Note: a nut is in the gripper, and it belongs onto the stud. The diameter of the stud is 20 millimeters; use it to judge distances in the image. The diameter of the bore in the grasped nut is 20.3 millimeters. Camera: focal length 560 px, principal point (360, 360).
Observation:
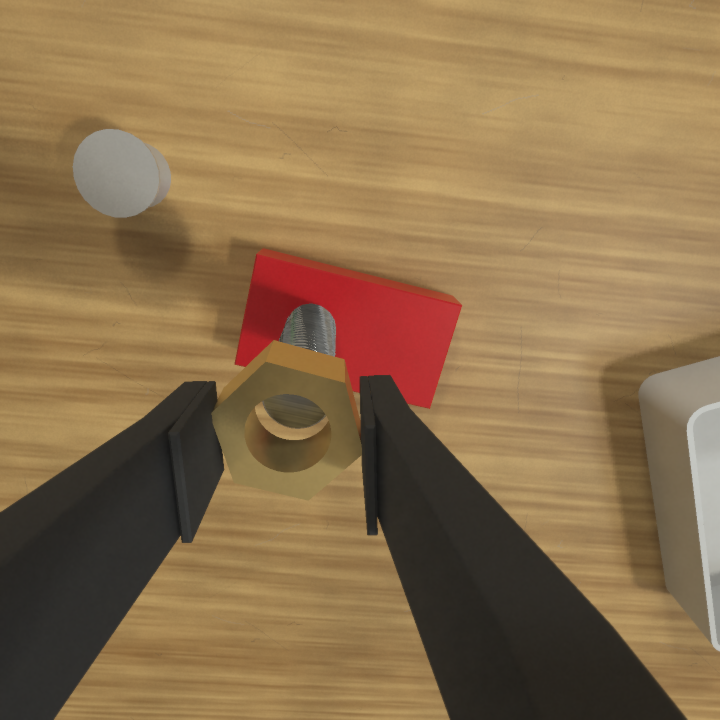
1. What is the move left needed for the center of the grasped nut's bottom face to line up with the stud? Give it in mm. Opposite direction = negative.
-0.5
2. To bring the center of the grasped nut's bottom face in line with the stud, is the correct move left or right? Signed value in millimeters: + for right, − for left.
0.5
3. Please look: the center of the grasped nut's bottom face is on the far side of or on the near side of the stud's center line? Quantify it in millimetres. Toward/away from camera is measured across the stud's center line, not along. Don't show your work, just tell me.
far side, 1.3 mm
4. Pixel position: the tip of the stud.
(297, 396)
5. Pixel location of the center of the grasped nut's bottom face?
(293, 405)
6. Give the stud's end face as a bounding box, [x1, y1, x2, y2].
[263, 364, 330, 427]
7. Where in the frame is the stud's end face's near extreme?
(303, 365)
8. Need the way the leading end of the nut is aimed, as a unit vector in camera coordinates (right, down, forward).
[-0.04, -0.32, 0.95]
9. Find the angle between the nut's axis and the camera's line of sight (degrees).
24 deg
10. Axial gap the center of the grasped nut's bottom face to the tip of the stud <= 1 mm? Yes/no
no
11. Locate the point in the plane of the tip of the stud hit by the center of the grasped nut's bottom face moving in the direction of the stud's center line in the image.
(294, 400)
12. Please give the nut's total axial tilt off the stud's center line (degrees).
1 deg
